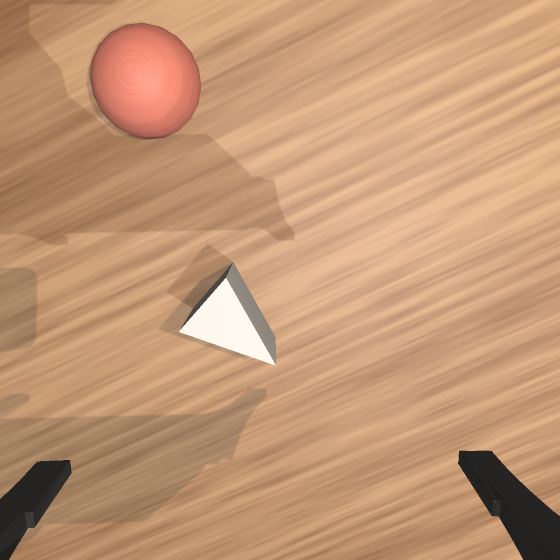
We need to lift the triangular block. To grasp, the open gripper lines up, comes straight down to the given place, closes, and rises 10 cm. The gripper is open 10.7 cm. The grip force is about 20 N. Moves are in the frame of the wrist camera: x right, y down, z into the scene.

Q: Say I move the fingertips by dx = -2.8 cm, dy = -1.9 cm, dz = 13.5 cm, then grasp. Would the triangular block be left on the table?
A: No

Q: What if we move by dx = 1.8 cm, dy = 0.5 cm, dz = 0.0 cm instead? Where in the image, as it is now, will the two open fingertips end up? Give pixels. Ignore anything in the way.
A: [135, 485] and [521, 476]

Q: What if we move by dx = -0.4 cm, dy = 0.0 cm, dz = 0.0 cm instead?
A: [56, 465] and [442, 456]

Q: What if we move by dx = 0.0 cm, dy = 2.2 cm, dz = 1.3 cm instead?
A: [90, 519] and [441, 510]

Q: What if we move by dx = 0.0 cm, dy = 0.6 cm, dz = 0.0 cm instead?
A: [71, 488] and [457, 478]
